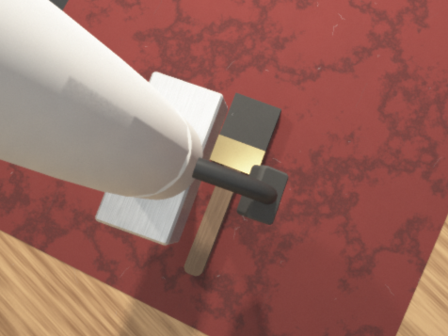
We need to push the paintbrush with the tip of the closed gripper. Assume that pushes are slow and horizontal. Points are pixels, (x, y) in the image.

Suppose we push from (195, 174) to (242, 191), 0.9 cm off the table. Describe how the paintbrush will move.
It slides, and turns counterclockwise by about 20° (seen from above).
